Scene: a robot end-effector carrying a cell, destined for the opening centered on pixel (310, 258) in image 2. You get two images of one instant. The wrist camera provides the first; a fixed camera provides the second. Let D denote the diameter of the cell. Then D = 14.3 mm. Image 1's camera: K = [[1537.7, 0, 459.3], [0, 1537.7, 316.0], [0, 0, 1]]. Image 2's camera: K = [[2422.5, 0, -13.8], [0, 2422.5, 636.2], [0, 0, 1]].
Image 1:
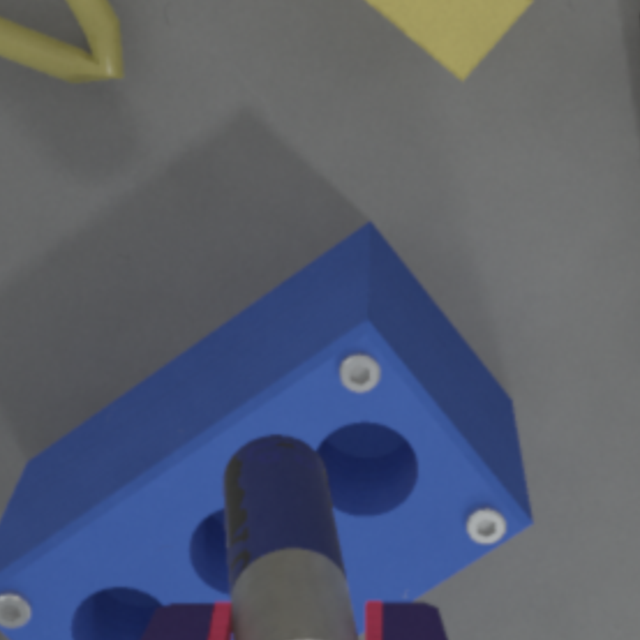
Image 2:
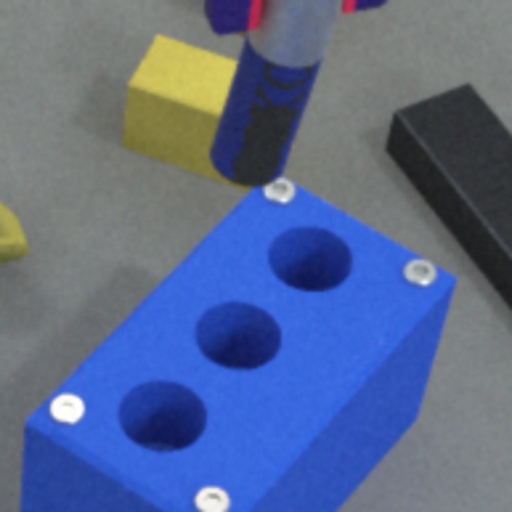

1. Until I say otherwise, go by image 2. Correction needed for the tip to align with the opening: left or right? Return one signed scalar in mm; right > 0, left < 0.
+15.2
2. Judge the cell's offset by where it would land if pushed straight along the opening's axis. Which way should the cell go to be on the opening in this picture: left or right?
right
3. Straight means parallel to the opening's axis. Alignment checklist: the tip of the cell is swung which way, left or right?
left
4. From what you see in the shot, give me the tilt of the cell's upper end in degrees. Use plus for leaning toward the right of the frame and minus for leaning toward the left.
7°
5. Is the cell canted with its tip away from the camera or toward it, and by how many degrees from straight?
Tip toward the camera, 3°
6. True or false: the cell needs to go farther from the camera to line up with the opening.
False
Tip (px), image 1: [274, 479]
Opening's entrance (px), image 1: [365, 470]
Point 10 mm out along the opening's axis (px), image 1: [364, 502]
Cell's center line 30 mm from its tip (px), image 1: [290, 597]
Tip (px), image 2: [246, 160]
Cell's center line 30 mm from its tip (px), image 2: [286, 40]
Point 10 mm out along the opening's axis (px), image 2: [317, 224]
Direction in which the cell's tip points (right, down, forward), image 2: [-0.15, 0.54, 0.83]
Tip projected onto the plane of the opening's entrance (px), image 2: [234, 233]
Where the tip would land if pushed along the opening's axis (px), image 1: [283, 414]
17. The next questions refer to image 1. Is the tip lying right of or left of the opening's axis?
Left
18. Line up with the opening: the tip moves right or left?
Right
